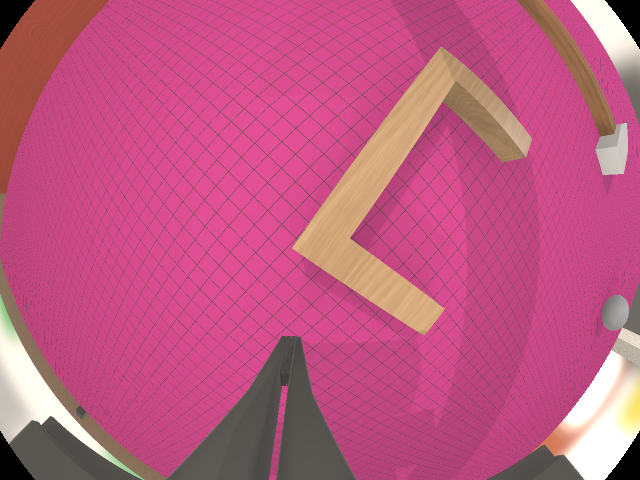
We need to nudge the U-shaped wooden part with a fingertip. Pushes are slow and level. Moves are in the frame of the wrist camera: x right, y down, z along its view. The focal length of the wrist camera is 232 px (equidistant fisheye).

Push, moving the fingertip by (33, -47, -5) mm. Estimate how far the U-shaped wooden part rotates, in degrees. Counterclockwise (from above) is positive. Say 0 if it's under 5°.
0
